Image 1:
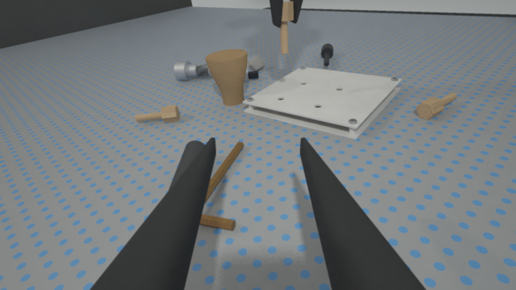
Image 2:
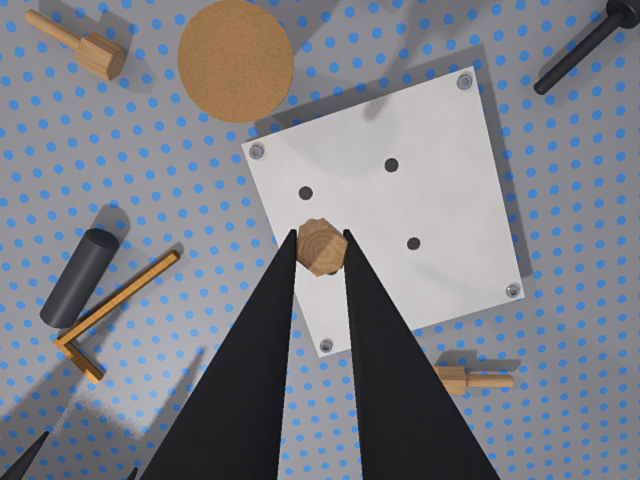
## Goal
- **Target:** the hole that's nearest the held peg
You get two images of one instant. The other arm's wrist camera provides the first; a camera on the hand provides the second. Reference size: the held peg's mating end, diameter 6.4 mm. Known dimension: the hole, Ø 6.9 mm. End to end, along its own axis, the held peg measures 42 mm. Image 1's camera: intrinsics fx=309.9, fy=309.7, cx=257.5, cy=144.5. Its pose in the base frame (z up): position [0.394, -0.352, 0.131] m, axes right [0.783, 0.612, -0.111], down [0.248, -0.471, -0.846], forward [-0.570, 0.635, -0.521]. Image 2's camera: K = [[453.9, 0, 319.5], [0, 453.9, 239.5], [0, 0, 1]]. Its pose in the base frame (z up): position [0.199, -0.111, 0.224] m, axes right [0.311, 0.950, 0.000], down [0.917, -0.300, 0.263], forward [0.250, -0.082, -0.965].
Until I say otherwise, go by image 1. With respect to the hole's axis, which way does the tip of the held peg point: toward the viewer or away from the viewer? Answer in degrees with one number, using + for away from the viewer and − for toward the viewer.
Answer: -6
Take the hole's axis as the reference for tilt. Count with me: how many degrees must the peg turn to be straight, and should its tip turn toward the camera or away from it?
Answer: 6 degrees, away from the camera.
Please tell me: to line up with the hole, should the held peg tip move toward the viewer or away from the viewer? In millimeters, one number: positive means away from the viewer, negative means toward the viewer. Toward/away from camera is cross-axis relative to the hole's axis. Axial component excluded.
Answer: 2.4
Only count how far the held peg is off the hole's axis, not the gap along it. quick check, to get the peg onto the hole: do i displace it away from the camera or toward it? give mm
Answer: away from the camera, 2.4 mm
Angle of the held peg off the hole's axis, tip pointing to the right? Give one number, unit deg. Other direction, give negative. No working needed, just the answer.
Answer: -2
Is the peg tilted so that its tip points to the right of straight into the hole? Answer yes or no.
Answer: no
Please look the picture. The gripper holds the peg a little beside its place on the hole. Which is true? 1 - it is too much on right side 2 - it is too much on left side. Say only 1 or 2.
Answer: 1
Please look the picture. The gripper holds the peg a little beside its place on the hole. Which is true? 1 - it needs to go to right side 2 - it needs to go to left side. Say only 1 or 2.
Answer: 2
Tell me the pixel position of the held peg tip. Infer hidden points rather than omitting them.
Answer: [284, 53]
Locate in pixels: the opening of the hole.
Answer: [280, 98]
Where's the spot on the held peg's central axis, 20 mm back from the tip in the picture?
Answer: [284, 29]
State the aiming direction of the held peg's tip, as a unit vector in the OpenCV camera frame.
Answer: [0.06, 0.90, 0.44]
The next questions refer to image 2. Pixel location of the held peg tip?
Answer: [312, 226]
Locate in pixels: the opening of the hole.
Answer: [305, 193]
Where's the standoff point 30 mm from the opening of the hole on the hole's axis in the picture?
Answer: [303, 205]
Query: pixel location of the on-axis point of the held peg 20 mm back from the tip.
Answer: [316, 236]
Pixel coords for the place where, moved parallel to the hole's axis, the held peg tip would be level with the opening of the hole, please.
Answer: [313, 205]
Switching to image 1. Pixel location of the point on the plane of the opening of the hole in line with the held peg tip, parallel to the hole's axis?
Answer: [287, 99]
